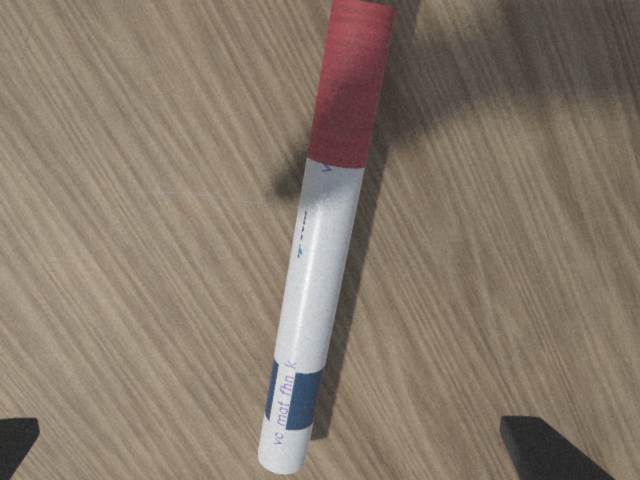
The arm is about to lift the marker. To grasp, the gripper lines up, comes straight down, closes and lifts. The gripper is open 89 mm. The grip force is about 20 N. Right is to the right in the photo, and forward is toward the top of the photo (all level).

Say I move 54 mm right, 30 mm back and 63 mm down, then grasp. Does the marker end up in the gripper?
No.

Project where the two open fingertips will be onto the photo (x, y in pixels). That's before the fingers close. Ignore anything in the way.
(320, 378) and (602, 377)

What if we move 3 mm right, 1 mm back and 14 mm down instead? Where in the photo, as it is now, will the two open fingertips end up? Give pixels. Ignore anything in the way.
(86, 387) and (495, 385)

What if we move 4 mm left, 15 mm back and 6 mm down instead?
(42, 468) and (463, 466)

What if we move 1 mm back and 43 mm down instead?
(115, 325) and (450, 324)

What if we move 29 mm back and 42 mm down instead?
(125, 416) and (444, 414)
